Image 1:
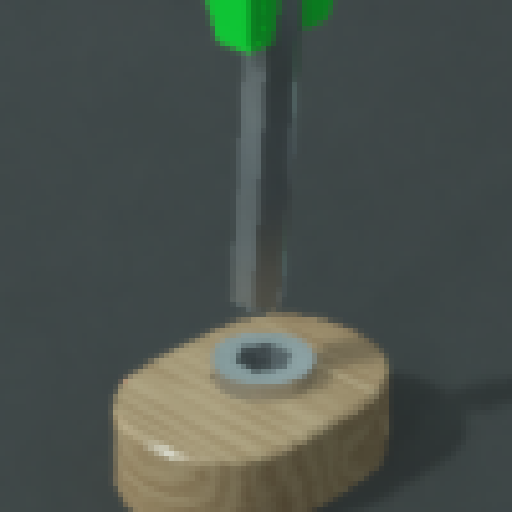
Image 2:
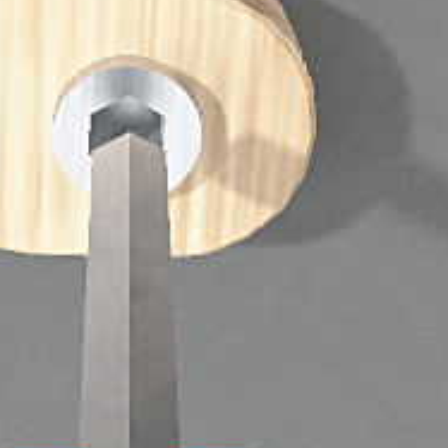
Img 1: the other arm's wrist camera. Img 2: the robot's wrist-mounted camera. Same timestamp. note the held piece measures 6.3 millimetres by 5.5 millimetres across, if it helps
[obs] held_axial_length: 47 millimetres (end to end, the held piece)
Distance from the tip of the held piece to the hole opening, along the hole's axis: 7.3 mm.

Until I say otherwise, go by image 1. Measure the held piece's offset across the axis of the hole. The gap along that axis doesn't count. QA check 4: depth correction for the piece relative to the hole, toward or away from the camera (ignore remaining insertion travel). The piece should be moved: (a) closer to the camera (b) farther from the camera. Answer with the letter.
a
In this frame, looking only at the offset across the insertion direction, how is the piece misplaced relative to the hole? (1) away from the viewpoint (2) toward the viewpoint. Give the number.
1
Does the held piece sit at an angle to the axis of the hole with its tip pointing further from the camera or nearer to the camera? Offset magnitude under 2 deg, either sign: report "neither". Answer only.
Further
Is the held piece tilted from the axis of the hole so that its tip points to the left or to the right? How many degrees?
Left, 3 deg
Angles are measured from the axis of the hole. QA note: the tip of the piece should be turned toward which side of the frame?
Right
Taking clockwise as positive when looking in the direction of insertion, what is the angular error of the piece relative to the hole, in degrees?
-3°
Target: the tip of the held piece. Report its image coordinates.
[257, 299]
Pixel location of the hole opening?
[263, 357]
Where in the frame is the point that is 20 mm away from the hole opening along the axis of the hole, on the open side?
[264, 200]
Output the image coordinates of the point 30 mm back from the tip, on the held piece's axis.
[271, 59]
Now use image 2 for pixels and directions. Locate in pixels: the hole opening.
[127, 135]
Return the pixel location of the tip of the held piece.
[129, 166]
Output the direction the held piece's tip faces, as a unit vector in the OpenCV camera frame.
[0.00, -0.34, 0.94]
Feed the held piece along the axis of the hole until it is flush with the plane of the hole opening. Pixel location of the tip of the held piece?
[127, 125]
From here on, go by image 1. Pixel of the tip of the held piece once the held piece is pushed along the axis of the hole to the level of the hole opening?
[257, 354]
